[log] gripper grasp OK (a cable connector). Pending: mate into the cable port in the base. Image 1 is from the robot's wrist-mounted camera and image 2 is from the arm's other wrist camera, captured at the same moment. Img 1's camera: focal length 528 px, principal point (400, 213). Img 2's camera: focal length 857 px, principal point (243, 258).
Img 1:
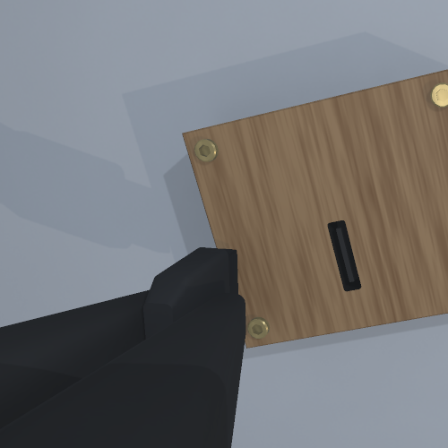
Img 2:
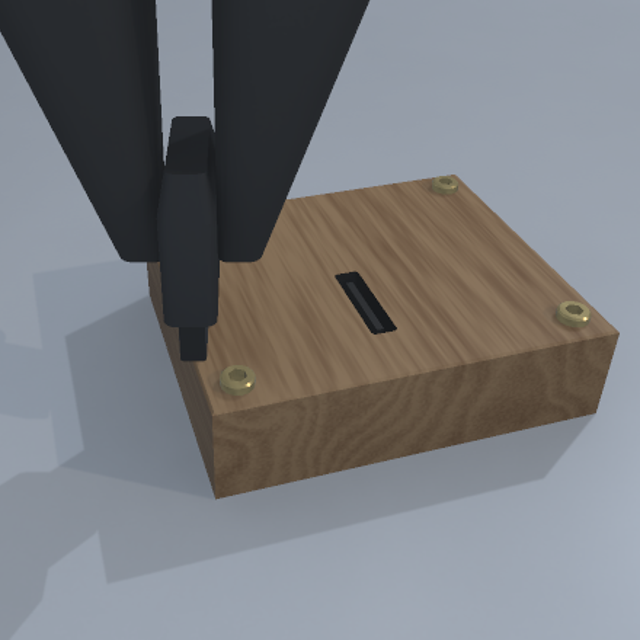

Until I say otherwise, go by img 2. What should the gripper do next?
Roll the cable connector 16 degrees counterclockwise, as seen from its back end. Shift the cable connector 28.8 mm right and 10.1 mm away from the camera. Then push it straight in.
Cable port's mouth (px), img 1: (344, 256)
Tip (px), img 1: (230, 281)
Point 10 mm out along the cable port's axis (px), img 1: (335, 268)
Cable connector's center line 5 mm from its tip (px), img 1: (222, 289)
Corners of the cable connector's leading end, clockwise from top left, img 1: (221, 248), (237, 249), (239, 314), (223, 313)
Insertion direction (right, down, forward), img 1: [0.10, -0.21, 0.97]
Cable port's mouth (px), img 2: (364, 301)
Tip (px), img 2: (195, 326)
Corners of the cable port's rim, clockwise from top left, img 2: (333, 274), (357, 270), (398, 330), (372, 335)
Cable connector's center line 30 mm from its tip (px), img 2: (189, 168)
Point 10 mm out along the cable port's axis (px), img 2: (368, 253)
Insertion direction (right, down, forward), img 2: [0.01, 0.83, 0.55]
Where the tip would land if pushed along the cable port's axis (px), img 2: (196, 333)
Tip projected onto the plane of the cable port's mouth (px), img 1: (233, 279)
